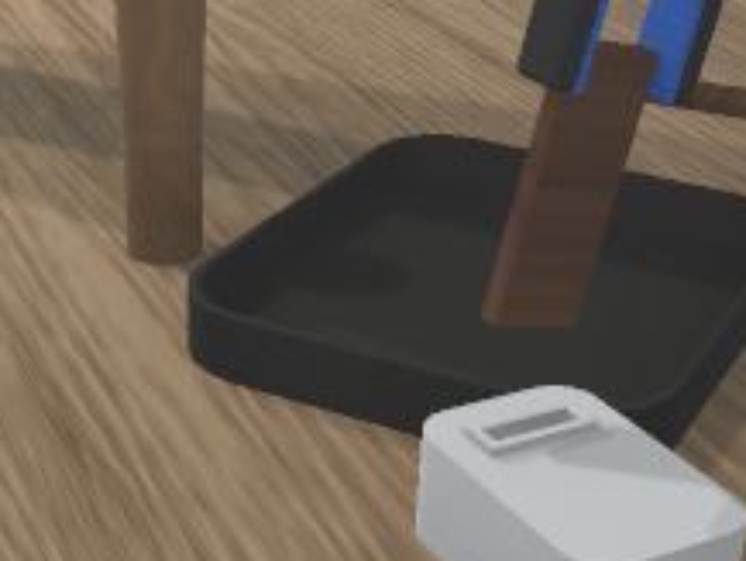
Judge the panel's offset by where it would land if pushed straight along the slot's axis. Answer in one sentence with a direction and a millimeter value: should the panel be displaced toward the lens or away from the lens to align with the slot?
It should be displaced 2.1 mm toward the lens.
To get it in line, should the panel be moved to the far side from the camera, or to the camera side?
To the camera side, 2.1 mm.
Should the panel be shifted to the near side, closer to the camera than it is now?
Yes
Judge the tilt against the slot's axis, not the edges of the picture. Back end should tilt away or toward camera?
toward
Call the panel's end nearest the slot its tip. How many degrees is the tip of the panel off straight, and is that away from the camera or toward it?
8°, toward the camera
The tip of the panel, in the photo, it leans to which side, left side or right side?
left
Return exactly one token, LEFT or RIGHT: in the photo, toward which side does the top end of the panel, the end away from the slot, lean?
RIGHT
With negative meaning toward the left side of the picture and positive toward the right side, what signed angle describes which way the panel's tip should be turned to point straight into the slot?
+10°
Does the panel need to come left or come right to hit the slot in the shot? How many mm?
Right, 2.8 mm
